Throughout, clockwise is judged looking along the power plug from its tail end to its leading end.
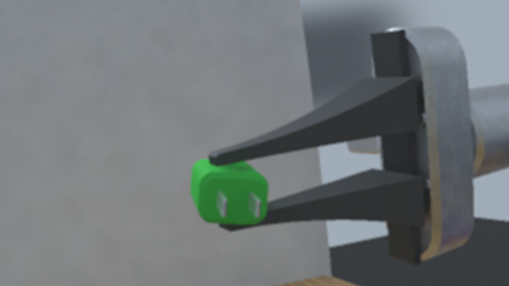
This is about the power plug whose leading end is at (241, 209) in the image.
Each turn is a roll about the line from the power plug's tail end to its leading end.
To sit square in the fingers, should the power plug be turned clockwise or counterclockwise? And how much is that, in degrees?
12° clockwise
